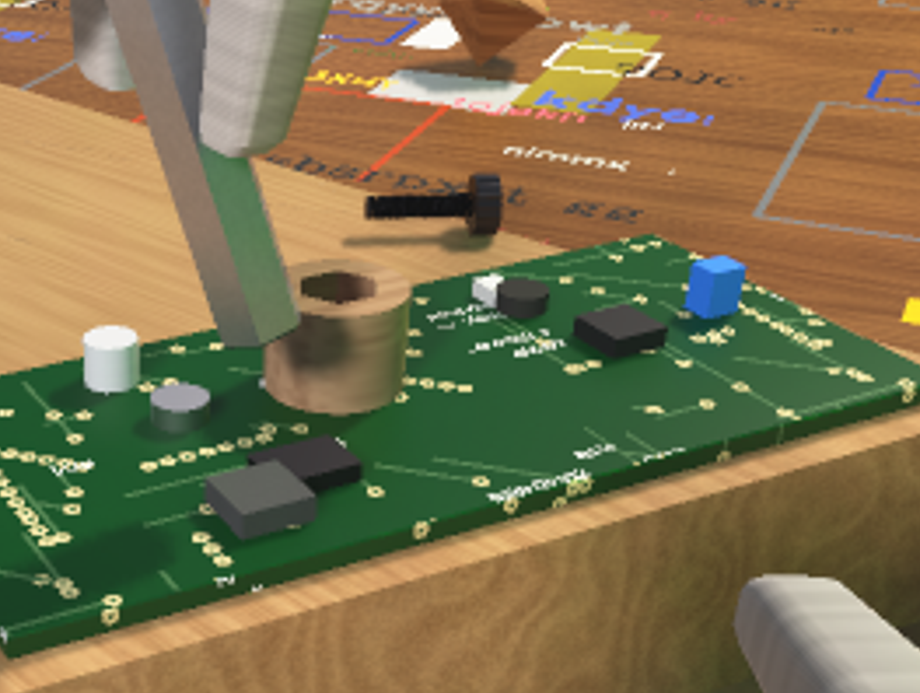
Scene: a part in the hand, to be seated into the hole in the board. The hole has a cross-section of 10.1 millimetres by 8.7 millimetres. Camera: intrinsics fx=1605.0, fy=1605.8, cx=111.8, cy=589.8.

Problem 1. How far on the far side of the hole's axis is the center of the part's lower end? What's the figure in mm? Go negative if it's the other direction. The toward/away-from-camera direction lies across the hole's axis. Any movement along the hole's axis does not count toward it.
-23.3
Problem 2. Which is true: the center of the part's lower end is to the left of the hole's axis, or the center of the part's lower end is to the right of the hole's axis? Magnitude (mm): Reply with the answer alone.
8.2 mm left
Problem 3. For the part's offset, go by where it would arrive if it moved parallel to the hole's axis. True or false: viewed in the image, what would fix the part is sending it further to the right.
True
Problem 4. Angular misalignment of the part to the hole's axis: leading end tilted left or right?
right
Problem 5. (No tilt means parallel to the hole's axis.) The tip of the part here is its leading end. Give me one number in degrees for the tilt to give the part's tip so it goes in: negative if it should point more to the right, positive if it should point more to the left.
+18.2°
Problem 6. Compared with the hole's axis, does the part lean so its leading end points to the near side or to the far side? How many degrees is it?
0.9° to the near side
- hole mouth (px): (338, 287)
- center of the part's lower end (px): (262, 332)
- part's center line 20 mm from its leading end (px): (204, 153)
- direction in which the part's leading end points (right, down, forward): [0.33, 0.81, 0.48]
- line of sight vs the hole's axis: 67.0°
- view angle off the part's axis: 68.0°
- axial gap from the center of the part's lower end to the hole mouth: 4.7 mm
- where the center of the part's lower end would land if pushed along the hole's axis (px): (261, 372)
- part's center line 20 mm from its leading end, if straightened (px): (267, 144)
